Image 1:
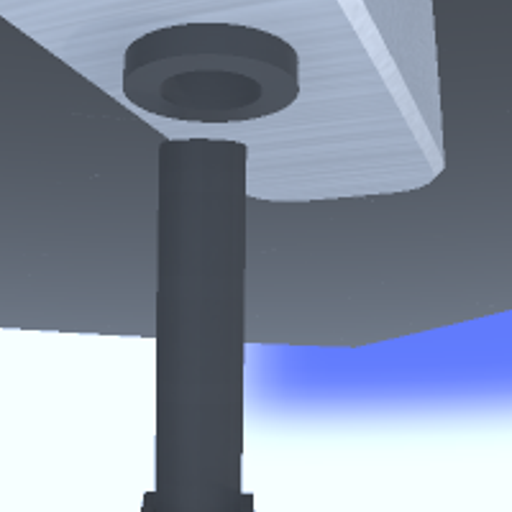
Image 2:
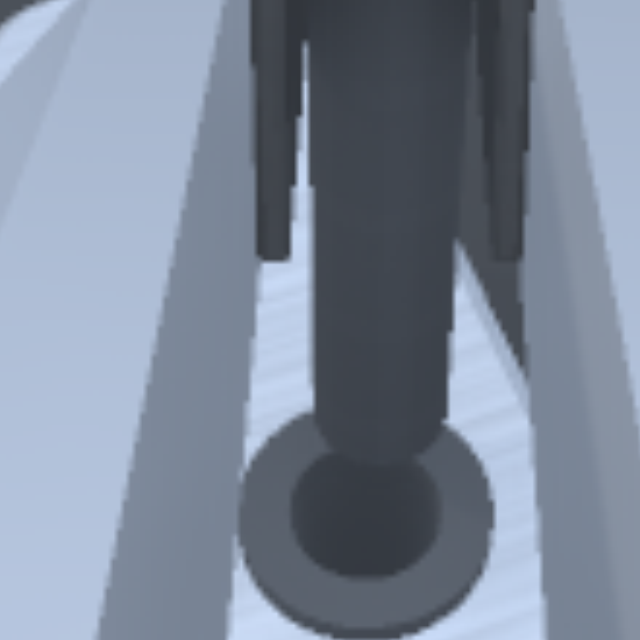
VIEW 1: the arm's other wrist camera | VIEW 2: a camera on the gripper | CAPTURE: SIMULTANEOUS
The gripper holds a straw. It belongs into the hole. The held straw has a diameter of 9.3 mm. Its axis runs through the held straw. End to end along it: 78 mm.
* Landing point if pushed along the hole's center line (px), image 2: (379, 431)
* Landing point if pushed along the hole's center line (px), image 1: (203, 113)
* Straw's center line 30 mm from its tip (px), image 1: (199, 426)
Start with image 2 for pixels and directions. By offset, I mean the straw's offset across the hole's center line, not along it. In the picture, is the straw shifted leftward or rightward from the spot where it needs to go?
It's shifted rightward.
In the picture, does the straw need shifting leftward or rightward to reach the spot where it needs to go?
It needs shifting leftward.
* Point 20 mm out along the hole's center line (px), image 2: (367, 393)
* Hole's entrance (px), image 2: (365, 510)
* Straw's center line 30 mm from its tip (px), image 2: (387, 121)
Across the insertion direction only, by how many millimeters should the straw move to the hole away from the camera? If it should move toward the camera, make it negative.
-6 mm
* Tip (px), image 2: (380, 410)
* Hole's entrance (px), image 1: (210, 91)
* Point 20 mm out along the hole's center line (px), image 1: (207, 286)
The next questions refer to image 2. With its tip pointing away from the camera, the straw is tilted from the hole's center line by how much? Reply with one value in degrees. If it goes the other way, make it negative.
-11
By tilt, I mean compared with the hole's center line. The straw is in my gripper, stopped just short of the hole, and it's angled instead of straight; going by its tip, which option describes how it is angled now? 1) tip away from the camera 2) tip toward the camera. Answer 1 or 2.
2
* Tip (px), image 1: (202, 145)
